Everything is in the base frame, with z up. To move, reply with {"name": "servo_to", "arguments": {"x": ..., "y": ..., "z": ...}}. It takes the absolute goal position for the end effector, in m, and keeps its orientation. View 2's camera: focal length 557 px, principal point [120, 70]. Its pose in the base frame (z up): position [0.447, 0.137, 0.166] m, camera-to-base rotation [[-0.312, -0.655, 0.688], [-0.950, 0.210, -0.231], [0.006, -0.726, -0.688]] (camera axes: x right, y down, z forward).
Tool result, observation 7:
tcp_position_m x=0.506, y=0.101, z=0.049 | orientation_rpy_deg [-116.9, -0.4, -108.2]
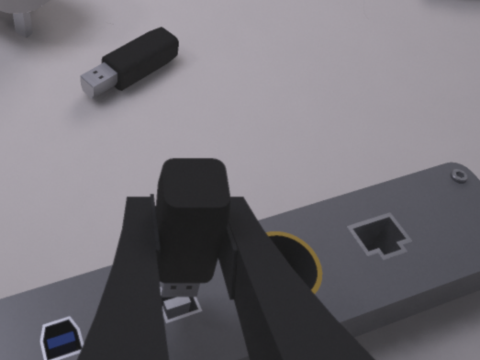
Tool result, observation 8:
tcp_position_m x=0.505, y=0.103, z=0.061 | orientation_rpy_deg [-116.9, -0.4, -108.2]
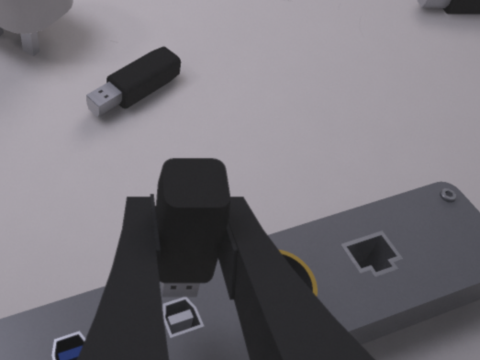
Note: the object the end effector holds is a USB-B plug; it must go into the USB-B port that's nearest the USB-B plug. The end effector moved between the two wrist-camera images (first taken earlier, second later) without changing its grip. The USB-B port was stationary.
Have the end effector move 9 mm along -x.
{"name": "servo_to", "arguments": {"x": 0.496, "y": 0.103, "z": 0.061}}

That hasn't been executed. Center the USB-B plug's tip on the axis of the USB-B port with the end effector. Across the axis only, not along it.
{"name": "servo_to", "arguments": {"x": 0.506, "y": 0.100, "z": 0.061}}

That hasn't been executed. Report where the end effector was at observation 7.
x=0.506, y=0.101, z=0.049
